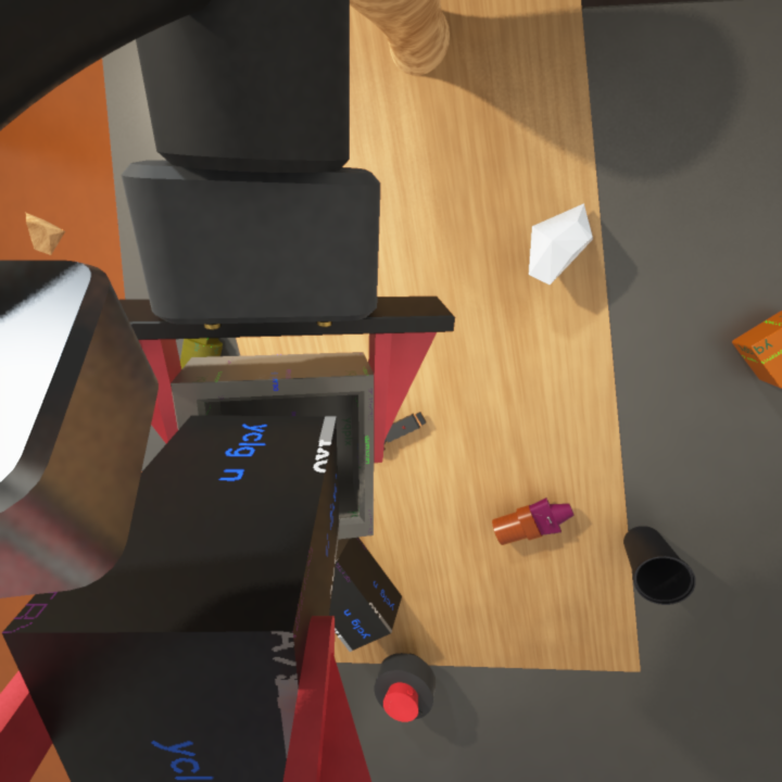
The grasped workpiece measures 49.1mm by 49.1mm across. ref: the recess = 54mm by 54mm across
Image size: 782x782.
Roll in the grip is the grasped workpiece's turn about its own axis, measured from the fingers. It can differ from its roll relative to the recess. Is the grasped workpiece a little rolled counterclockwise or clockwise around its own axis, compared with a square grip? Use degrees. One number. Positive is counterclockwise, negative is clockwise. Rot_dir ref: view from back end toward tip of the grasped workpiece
0.0
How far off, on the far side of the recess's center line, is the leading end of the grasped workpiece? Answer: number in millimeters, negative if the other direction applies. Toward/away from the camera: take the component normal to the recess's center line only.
1.2
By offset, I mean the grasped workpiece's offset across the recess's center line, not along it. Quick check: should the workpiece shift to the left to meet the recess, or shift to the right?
It should shift to the right.
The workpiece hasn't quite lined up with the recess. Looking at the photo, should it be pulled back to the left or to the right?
It should be pulled back to the right.
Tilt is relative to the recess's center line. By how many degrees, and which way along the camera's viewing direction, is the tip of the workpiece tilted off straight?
4.2° toward the camera
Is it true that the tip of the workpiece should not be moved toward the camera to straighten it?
Yes
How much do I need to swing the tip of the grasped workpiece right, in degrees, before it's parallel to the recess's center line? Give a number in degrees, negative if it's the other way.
-8.7
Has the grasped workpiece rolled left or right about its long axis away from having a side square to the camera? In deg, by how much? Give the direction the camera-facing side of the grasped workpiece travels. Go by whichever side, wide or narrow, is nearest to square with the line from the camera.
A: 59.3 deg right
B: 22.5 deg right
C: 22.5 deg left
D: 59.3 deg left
C
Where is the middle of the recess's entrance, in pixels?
(288, 466)
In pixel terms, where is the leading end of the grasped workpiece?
(270, 476)
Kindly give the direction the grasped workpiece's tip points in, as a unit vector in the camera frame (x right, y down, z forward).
[-0.02, -0.40, 0.92]
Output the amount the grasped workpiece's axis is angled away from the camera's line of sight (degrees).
36.5 deg
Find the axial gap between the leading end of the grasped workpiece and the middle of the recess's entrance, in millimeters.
5.3 mm
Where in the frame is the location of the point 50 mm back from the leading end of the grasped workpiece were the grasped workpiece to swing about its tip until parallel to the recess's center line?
(257, 577)
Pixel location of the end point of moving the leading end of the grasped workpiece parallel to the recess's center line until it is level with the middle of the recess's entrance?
(271, 468)
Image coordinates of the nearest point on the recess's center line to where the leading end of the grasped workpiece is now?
(287, 474)
